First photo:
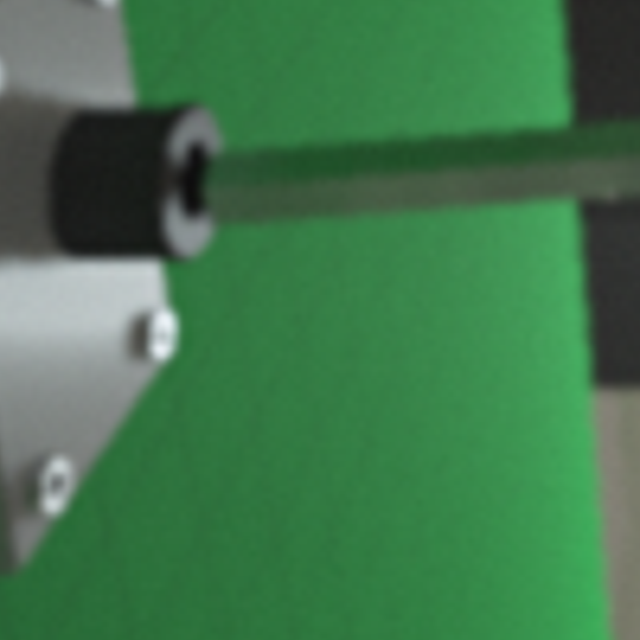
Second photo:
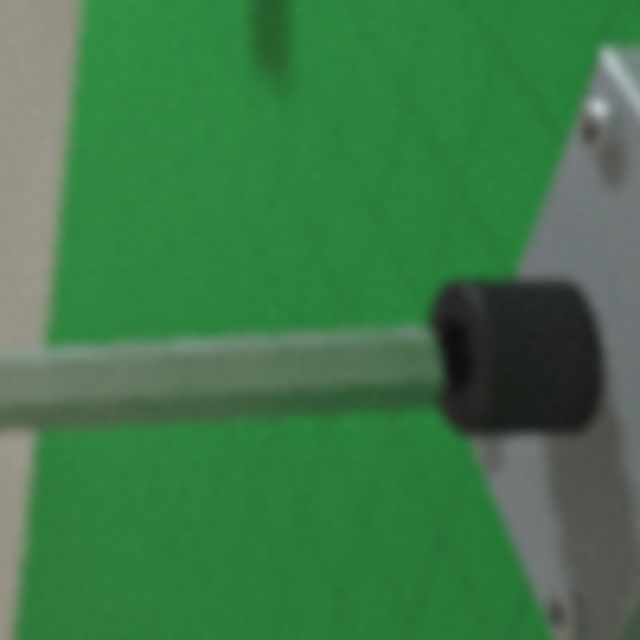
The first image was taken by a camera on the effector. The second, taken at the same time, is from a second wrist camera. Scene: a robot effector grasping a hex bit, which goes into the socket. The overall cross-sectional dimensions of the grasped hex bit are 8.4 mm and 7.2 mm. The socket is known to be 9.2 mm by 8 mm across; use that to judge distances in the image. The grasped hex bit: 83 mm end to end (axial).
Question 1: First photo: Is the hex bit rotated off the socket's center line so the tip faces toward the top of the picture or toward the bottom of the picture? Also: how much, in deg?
Down, 4°
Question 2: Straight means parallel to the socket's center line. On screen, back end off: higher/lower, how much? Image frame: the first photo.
Higher, 4°
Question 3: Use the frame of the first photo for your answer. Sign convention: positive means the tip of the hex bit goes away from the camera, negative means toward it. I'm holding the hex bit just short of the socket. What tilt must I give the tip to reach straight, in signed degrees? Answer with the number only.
-2
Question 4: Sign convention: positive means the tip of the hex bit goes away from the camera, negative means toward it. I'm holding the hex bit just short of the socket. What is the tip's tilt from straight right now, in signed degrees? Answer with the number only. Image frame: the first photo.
2
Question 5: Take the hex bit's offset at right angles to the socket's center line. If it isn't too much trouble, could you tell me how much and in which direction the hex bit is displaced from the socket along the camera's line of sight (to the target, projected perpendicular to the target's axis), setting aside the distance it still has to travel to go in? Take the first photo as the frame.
1.2 mm toward the camera
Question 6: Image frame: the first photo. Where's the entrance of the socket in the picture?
[194, 181]
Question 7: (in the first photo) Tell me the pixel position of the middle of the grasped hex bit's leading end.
[216, 189]
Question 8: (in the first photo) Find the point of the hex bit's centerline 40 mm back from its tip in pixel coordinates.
[612, 159]
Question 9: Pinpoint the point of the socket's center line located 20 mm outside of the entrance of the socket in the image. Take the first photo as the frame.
[392, 180]
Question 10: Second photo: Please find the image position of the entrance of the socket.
[455, 357]
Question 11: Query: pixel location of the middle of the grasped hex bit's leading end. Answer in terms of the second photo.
[433, 367]
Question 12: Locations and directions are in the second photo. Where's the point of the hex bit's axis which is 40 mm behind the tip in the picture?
[29, 390]
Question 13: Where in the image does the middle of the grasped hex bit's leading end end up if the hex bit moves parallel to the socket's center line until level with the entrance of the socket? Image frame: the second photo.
[460, 367]
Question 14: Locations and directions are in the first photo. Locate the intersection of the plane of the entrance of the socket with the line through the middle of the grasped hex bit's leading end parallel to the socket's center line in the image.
[189, 189]
